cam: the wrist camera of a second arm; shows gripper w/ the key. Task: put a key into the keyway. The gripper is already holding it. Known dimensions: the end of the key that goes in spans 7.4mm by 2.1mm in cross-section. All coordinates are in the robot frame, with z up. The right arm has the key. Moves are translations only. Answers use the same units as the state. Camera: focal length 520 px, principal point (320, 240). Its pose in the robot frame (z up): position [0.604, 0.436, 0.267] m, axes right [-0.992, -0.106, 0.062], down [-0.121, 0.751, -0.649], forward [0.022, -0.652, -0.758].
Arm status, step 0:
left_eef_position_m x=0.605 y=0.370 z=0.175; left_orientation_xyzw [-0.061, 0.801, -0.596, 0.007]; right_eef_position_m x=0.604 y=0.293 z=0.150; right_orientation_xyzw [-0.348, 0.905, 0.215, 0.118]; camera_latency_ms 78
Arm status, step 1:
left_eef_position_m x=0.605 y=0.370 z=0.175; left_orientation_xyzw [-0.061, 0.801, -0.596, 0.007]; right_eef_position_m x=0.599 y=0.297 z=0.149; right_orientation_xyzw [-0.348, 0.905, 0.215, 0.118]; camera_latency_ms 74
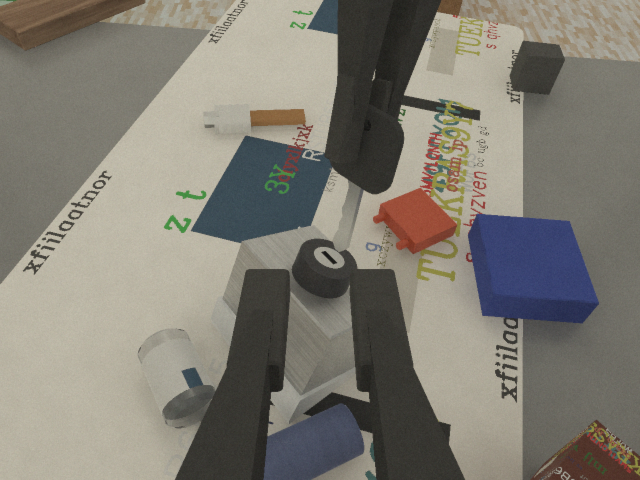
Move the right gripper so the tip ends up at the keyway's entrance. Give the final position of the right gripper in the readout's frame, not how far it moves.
x=0.602 y=0.294 z=0.139
